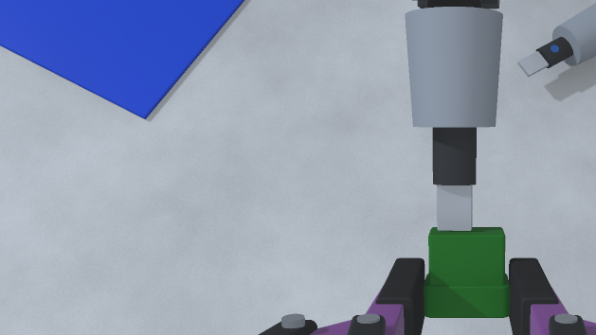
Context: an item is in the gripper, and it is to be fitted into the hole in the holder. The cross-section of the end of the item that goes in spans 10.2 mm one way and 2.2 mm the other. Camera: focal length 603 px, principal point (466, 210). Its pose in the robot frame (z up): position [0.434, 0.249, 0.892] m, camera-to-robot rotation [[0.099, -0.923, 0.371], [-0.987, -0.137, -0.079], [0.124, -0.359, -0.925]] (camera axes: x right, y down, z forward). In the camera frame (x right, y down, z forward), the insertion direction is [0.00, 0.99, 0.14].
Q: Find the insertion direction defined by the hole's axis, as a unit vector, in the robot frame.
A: [-0.86, -0.15, -0.49]
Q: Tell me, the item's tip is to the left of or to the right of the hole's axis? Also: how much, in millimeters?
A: 3.6 mm left
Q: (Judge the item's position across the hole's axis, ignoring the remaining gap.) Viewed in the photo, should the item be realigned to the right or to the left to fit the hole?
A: Right
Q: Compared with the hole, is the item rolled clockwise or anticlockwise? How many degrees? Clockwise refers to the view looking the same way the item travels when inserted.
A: 7° clockwise
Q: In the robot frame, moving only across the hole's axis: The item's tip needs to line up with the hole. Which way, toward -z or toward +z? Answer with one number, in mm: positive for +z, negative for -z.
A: 0.3
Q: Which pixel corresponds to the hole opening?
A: (466, 231)
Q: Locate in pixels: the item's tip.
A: (454, 230)
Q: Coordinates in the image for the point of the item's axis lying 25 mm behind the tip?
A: (454, 145)
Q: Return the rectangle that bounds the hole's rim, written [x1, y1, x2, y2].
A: [449, 230, 484, 231]
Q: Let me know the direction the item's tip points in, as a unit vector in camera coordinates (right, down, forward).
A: [0.00, 0.99, 0.14]
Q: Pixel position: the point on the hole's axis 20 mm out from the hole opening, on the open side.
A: (466, 163)
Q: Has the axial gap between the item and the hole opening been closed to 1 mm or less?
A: yes
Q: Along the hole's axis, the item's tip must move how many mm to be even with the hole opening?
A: 0.3 mm
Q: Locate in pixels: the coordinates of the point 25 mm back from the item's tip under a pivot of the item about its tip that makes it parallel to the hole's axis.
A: (454, 145)
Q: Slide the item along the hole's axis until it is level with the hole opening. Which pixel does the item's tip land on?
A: (454, 231)
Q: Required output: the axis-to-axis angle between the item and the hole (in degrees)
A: 0
